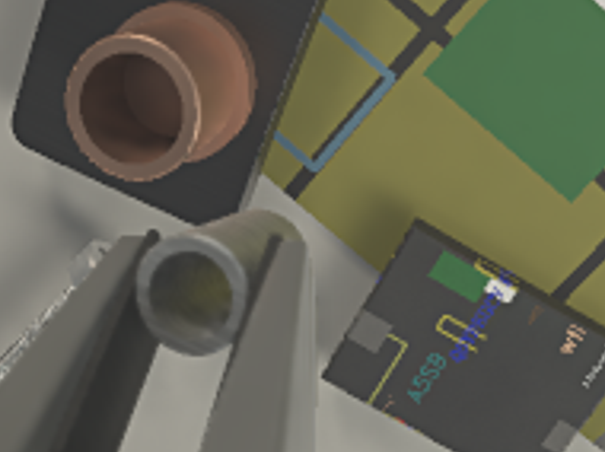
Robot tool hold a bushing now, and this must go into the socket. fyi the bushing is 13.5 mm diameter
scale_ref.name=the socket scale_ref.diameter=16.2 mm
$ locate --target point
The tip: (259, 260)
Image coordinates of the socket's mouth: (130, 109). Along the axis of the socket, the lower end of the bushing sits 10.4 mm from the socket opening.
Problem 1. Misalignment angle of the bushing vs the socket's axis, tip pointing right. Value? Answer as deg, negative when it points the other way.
1
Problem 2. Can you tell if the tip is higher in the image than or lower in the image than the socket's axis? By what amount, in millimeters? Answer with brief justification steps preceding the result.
Tip at (259, 260), socket at (130, 109)
Gap along the axis ≈ 10.4 mm
Pushed straight in, it lands at (278, 234)
Its miss has a component of 126.8 px down in the image
Scale that way ≈ 6.93 px/mm
Offset = 126.8 / 6.93 = 18.3 mm
=> Lower, 18.3 mm
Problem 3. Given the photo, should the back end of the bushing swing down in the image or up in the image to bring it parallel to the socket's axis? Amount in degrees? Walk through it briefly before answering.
Tip at (259, 260)
20 mm back along its center line: (209, 286)
If it were straight, that would be at (214, 320)
The difference has a component of 33.6 px up in the image
At about 8.2 px/mm, that's 33.6 / 8.2 = 4.1 mm
Its back end leans asin(4.1 / 20) = 12° that way, so its tip points down in the image
=> Down, 12°
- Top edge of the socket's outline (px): (125, 52)
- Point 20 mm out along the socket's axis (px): (70, 144)
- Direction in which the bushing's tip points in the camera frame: [0.00, -0.07, 1.00]
